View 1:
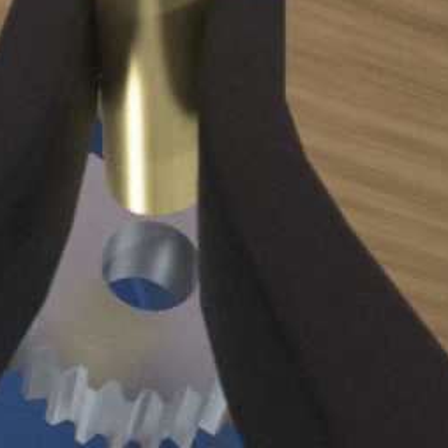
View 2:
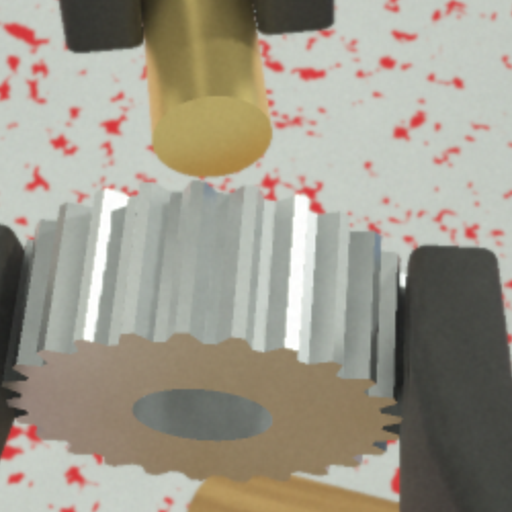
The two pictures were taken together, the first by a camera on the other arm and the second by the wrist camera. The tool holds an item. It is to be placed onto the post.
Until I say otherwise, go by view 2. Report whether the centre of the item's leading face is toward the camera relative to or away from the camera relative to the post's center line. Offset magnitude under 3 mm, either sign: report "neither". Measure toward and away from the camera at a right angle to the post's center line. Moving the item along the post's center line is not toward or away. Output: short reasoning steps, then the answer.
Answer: View 2: leading end at (216, 275), post at (212, 138)
View 1: leading end at (151, 264), post at (157, 176)
Let g be the gap along the axis, d the offset away from view 2's camera, and s the offset to the right in view 2
s ≈ -1.0 mm
In view 2 it looks 11.4 mm out along the axis: 0.74 g + 0.67 d = 11.4
In view 1 it looks 9.5 mm out along the axis: 0.72 g - 0.69 d + 0.09 s = 9.5
Solving: g = 14.4 mm, d = 1.1 mm
Final answer: neither
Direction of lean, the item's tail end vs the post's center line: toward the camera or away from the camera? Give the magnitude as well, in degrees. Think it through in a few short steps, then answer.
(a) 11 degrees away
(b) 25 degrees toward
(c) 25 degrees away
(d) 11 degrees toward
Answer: If it were straight, the item would be seen about 53° from end-on
It's seen about 64° from end-on
Its tail end leans 64 - 53 = 11° away from the camera, so its leading end points toward the camera
Final answer: a
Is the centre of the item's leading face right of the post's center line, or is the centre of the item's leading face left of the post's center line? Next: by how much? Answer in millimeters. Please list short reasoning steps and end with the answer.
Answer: Leading end at (216, 275), post at (212, 138)
Gap along the axis ≈ 14.4 mm
Pushed straight on, it lands at (202, 147)
Its miss has a component of 11.3 px left
Scale that way ≈ 11.21 px/mm
Offset = 11.3 / 11.21 = 1.0 mm
Final answer: left, 1.0 mm
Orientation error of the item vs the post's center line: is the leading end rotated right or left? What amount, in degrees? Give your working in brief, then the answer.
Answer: Leading end at (216, 275)
10 mm back along its center line: (205, 388)
If it were straight, that would be at (226, 377)
The difference has a component of 23.2 px left
At about 12.63 px/mm, that's 23.2 / 12.63 = 1.8 mm
Its tail end leans asin(1.8 / 10) = 10° that way, so its leading end points right
Final answer: right, 10 degrees
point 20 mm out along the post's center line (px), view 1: (160, 307)
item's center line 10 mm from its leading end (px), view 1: (138, 310)
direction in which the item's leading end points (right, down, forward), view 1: [0.17, -0.71, -0.68]
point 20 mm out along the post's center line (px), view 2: (233, 322)
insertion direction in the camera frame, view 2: [-0.11, -0.74, 0.66]
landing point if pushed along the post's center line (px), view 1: (148, 168)
